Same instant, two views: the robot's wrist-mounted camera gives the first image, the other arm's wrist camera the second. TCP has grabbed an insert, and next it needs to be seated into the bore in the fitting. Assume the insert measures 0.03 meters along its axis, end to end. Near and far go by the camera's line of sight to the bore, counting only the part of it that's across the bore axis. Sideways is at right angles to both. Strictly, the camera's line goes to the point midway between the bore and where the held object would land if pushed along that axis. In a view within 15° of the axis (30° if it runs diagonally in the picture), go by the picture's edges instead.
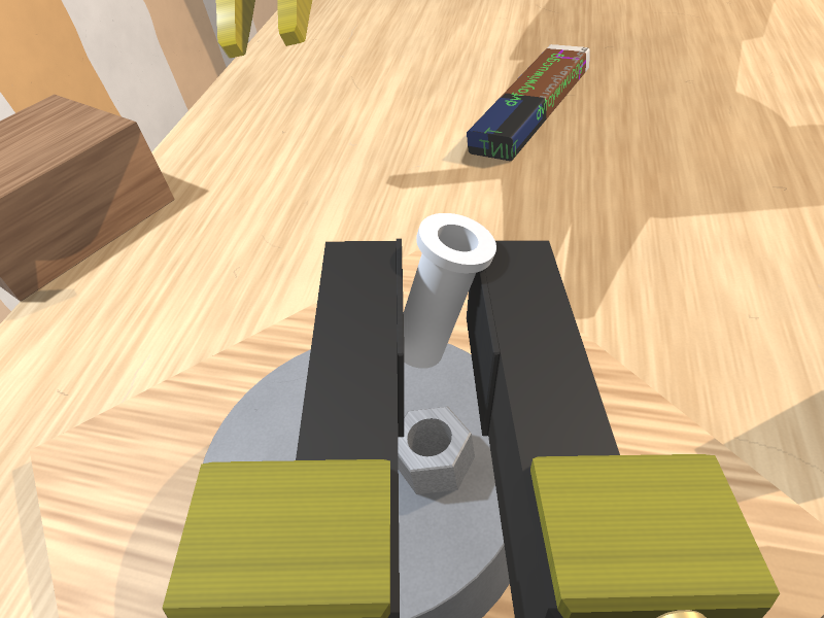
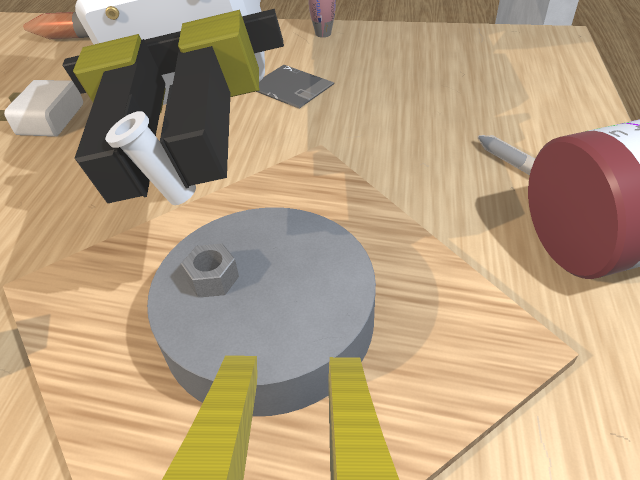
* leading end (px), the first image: [418, 348]
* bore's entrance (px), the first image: [429, 437]
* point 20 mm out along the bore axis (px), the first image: [417, 386]
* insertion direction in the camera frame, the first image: [0.15, 0.71, 0.69]
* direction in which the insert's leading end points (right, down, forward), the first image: [-0.23, 0.69, 0.68]
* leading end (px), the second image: [182, 193]
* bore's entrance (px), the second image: [207, 260]
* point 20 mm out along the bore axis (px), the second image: [197, 223]
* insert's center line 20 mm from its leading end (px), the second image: [146, 151]
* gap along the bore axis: 34 mm
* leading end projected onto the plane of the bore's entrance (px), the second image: [202, 259]
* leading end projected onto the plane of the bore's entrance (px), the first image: [437, 439]
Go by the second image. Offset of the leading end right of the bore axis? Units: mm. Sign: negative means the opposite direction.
-2
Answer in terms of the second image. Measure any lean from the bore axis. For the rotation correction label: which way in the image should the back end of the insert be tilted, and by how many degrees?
Right, 21°
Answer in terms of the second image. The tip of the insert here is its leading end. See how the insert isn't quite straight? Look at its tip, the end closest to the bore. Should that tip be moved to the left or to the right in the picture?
Left
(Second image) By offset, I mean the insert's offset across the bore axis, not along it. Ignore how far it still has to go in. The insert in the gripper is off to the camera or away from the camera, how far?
Away from the camera, 1 mm.
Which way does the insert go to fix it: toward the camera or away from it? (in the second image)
Toward the camera, 1 mm.
